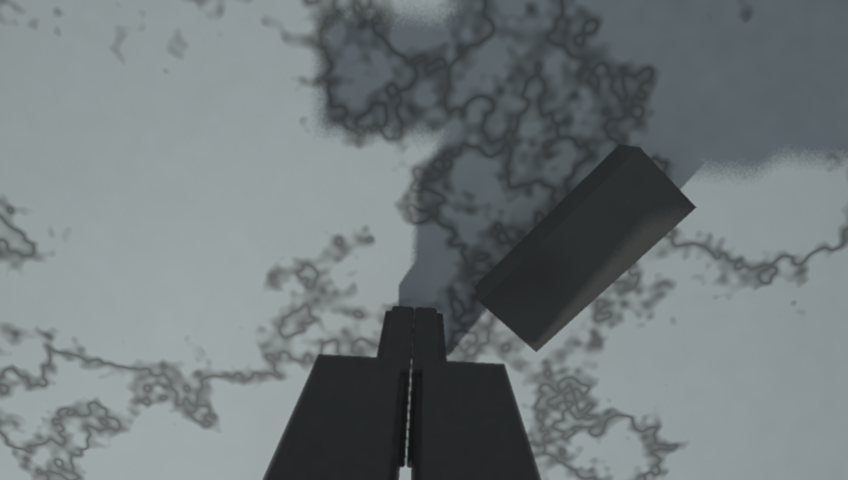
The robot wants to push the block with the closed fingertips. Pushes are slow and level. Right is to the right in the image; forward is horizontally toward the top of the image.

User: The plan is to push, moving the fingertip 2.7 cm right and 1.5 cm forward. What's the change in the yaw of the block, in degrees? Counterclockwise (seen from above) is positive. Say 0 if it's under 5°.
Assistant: 0
